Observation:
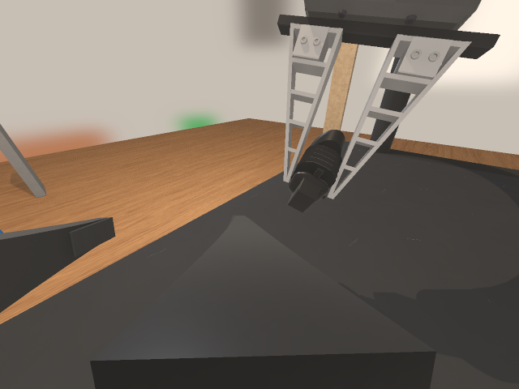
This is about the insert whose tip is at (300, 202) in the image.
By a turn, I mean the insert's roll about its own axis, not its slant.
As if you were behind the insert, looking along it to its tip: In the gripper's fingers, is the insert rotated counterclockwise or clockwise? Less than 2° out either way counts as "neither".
counterclockwise
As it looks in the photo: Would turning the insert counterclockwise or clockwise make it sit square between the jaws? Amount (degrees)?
counterclockwise, 13.0°
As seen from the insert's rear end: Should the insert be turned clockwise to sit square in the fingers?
yes
